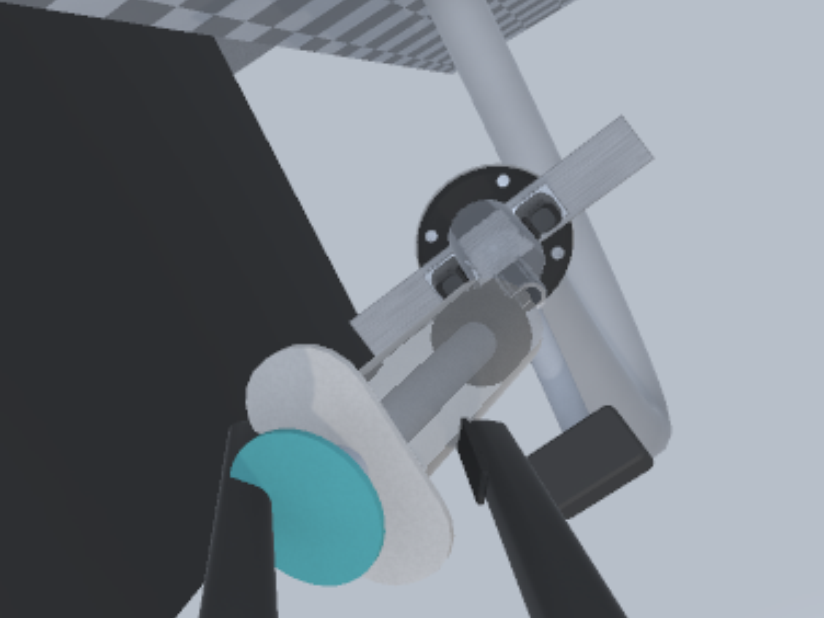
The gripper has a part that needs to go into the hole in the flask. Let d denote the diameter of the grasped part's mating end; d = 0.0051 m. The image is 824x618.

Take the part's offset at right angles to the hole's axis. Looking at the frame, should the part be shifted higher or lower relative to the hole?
Lower
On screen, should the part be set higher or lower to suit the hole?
lower
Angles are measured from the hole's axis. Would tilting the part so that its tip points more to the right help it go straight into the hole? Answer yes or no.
no
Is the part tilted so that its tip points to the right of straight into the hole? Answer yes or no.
yes
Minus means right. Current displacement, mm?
2.8 mm
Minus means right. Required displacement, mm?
-2.8 mm
